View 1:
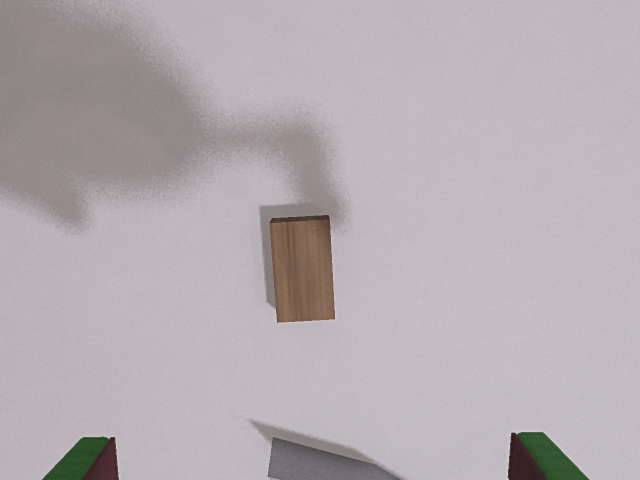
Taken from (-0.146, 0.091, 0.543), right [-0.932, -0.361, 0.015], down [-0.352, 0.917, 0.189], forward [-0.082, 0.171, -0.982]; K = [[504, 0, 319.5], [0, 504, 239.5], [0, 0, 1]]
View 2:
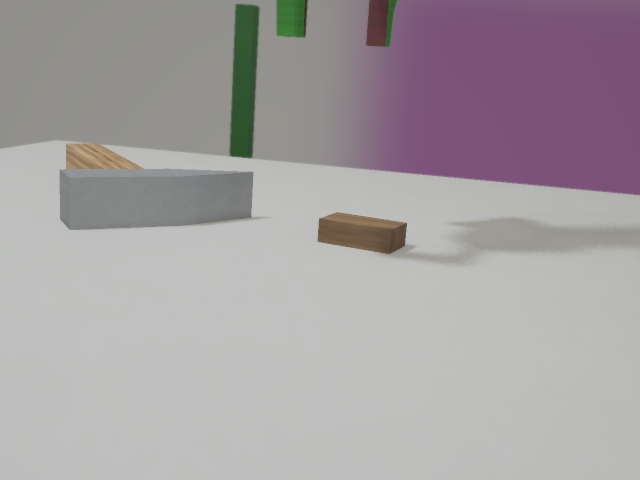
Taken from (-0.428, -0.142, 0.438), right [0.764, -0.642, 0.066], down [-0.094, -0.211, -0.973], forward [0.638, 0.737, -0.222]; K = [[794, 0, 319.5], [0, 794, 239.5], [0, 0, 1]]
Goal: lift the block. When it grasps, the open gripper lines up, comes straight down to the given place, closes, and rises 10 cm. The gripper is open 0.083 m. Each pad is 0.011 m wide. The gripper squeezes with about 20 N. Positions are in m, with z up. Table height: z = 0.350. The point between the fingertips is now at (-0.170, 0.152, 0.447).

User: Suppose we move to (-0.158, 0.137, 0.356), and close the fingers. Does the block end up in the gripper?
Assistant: Yes
